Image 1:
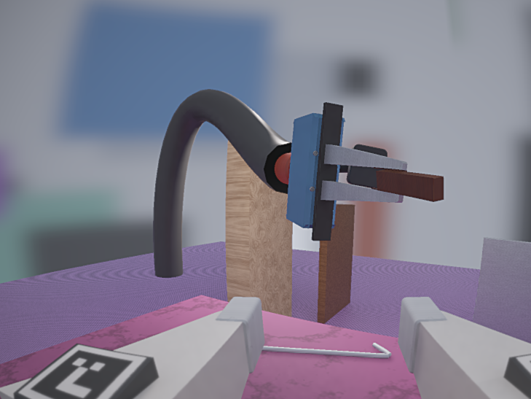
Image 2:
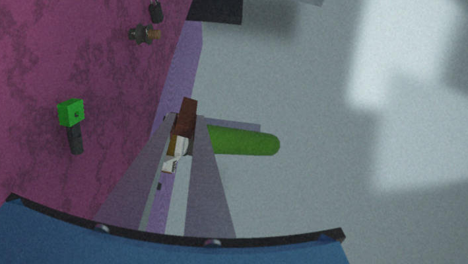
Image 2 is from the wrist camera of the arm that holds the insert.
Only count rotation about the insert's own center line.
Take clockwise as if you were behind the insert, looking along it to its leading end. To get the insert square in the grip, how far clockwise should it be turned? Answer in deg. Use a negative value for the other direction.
-13
